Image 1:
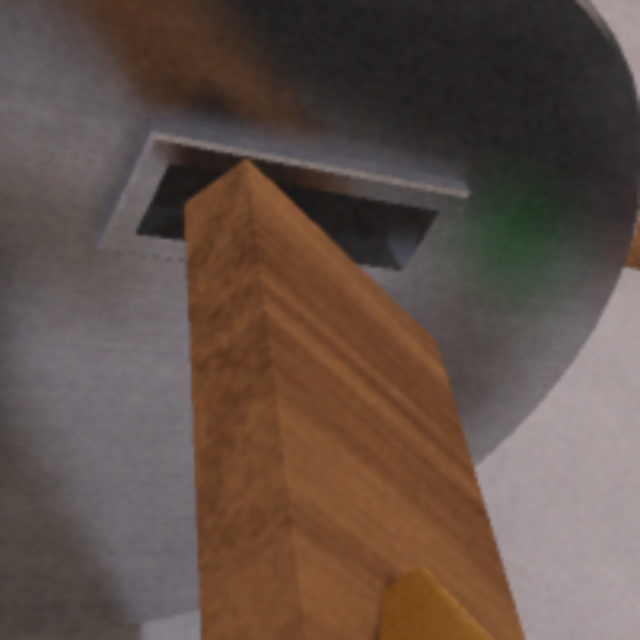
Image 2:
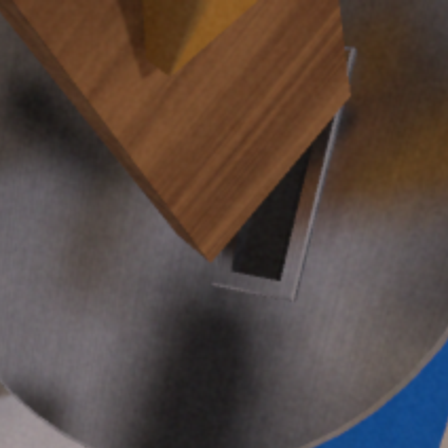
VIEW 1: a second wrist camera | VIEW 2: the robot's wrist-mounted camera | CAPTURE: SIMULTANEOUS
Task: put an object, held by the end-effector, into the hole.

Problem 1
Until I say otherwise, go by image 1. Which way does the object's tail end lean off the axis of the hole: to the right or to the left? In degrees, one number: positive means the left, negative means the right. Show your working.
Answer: Tip at [317, 275]
30 mm back along its center line: [370, 554]
If it were straight, that would be at [457, 560]
The difference has a component of 74.5 px to the left
At about 14.69 px/mm, that's 74.5 / 14.69 = 5.1 mm
Its tail end leans asin(5.1 / 30) = 10° that way, so its tip points to the right
=> 10

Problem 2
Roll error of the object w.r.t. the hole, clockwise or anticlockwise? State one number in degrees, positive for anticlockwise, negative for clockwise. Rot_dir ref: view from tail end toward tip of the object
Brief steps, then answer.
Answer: Across its tip, its midline runs from [288, 295] to [347, 254]
Matched to the hole, that would run from [301, 303] to [334, 246]
So it's rolled about 27° clockwise
=> -27

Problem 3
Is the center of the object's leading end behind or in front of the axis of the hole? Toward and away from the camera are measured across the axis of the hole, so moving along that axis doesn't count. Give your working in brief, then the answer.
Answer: Image 1: tip at [317, 275], hole at [296, 222]
Image 2: tip at [261, 168], hole at [278, 173]
Let g be the gap along the axis, d the offset away from image 1's camera, and s the offset to the right in image 1
s ≈ -0.4 mm
In image 1 it looks 5.1 mm out along the axis: 0.71 g + 0.7 d = 5.1
In image 2 it looks 0.9 mm across the axis (down is positive): 0.95 d + 0.31 s = 0.9
Solving: g = 6.1 mm, d = 1.1 mm
=> Behind

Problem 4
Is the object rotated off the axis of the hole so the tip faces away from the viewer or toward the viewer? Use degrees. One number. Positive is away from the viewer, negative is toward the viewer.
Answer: 10
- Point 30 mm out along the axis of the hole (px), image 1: [425, 481]
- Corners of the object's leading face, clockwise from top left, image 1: [184, 202], [246, 156], [435, 339], [379, 377]
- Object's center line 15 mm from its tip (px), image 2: [239, 114]
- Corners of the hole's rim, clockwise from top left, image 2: [276, 59], [331, 65], [280, 281], [230, 271]
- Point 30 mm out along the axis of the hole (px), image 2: [220, 126]
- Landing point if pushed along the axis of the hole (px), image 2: [270, 175]
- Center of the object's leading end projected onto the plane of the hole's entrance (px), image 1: [296, 231]

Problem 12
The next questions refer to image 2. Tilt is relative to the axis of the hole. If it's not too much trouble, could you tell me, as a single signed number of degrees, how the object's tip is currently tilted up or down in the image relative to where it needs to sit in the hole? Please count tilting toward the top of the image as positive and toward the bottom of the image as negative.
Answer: -13°

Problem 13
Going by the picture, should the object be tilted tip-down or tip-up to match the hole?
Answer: tip-up
